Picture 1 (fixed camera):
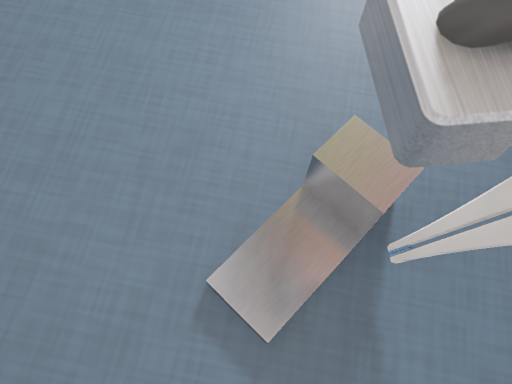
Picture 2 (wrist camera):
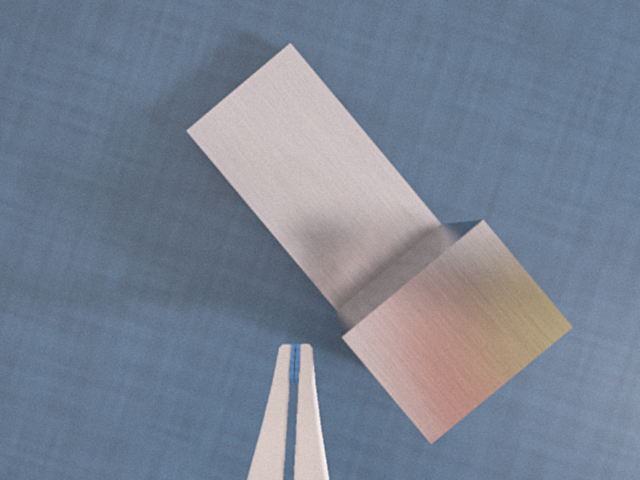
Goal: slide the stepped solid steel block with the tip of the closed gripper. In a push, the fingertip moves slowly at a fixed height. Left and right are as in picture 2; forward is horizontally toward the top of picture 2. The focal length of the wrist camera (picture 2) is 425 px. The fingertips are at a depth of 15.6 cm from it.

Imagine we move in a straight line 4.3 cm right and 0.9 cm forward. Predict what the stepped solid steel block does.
It slides, and turns counterclockwise by about 20° (seen from above).

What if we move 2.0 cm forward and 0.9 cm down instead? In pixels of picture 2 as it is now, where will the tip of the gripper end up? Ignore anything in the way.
[297, 289]

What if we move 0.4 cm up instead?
[295, 350]

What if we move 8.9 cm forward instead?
[295, 104]
